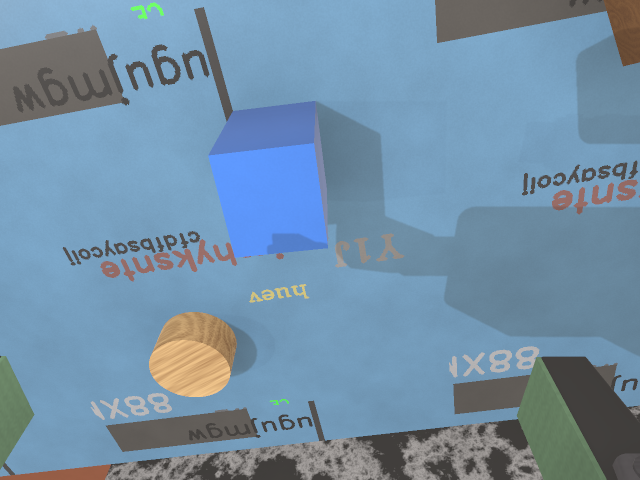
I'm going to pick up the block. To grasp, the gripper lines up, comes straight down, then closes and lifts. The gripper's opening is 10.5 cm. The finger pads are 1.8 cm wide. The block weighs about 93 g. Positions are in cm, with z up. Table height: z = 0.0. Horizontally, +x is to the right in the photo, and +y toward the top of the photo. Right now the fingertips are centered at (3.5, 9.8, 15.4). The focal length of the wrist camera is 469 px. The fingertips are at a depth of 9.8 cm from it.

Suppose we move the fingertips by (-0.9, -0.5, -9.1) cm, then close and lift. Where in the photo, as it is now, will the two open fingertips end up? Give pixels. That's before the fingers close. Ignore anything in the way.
(133, 205) and (410, 205)

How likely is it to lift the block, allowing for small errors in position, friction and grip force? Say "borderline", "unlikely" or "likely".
unlikely

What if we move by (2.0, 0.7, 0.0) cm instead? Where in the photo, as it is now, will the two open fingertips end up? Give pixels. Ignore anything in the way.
(110, 363) and (634, 364)

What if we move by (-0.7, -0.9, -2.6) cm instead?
(60, 332) and (456, 333)

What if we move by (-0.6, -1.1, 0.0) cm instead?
(10, 420) and (486, 421)
